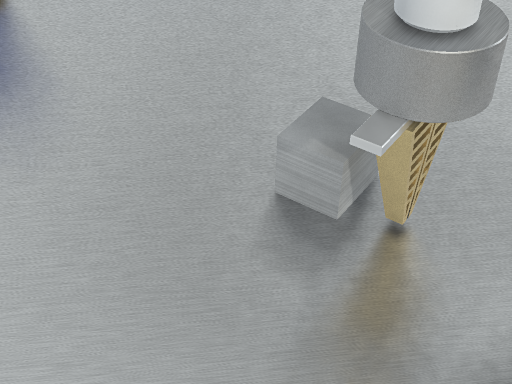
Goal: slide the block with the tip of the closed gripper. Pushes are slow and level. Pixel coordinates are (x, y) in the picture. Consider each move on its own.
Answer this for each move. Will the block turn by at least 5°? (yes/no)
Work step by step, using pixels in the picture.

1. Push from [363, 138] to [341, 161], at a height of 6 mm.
Center of mass: [329, 156]
Looking along the push, its line passes 1 mm right of the center of mass.
That leaves almost no lever to turn it.
Answer: no

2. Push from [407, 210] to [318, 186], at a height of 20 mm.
Center of mass: [329, 156]
Looking along the push, its line passes 29 mm left of the center of mass.
Pushing on the left turns it clockwise.
Answer: yes

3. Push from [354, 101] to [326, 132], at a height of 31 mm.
Center of mass: [329, 156]
Looking along the push, its line passes 9 mm right of the center of mass.
Pushing on the right turns it counterclockwise.
Answer: yes
